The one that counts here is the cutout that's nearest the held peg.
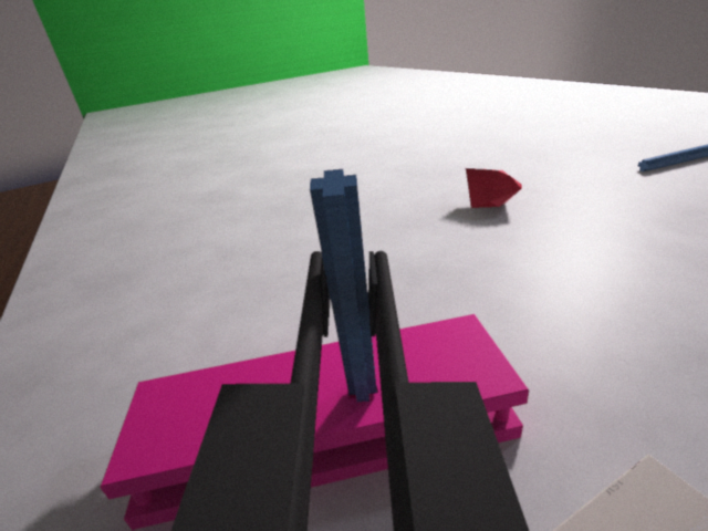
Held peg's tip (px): [362, 388]
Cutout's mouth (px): [362, 390]
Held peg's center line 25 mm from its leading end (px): [356, 347]
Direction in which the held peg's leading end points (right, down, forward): [0.09, 0.72, 0.69]
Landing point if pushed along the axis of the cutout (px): [362, 391]
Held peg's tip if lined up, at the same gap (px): [362, 388]
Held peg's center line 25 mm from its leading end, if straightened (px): [355, 334]
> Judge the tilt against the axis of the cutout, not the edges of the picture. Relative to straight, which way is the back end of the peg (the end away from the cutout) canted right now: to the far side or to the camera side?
Camera side
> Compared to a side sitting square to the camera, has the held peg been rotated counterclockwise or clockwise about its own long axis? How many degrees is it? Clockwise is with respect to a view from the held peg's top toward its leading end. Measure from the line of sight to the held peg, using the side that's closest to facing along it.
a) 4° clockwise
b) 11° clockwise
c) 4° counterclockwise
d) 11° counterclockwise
a
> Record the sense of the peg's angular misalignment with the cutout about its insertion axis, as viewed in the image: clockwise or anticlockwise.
clockwise
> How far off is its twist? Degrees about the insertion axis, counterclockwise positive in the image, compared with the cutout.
-10
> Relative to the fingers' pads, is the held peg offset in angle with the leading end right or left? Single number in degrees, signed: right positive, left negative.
5
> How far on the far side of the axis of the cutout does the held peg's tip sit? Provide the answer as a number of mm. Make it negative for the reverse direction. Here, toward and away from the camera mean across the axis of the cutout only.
0
